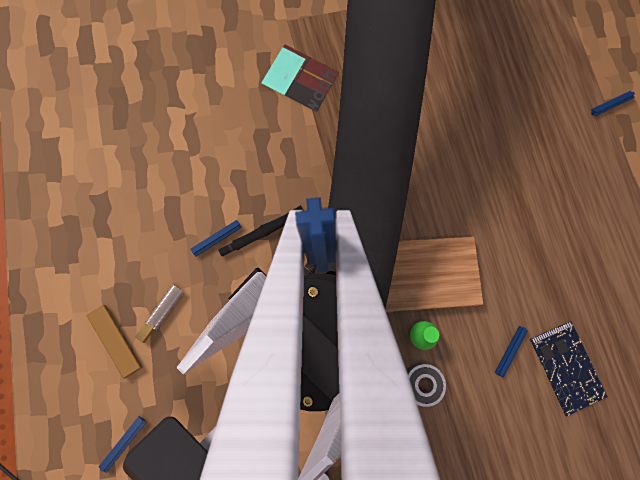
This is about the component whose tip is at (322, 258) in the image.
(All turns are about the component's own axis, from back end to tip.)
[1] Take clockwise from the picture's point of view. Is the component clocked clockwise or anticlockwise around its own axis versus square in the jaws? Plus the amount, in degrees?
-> 6 deg anticlockwise
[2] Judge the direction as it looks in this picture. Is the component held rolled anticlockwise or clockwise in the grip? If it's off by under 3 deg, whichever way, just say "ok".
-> Anticlockwise
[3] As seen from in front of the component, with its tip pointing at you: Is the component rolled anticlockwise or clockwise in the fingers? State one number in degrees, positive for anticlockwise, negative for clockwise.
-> -6
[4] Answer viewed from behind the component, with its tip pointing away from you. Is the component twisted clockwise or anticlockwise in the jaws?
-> Anticlockwise
